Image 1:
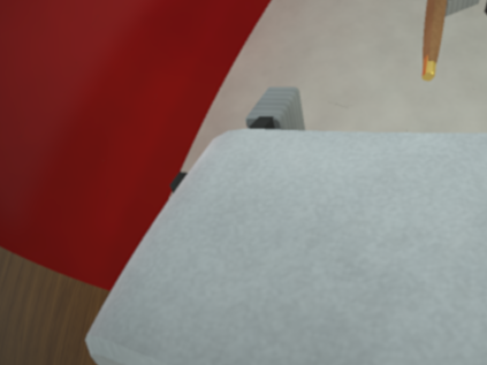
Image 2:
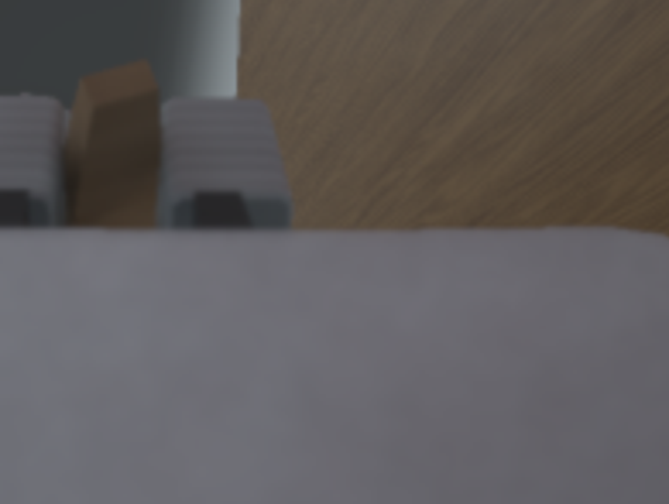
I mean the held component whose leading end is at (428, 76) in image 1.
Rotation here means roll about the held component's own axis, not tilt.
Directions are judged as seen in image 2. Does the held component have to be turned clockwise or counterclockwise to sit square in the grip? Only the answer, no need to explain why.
Clockwise
